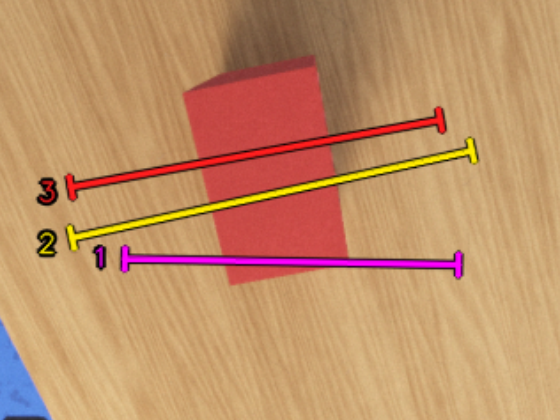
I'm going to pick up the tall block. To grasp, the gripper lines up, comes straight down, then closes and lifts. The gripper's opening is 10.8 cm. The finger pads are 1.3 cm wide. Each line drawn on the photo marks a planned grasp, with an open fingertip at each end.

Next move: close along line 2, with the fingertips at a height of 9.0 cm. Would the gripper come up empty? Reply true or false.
true
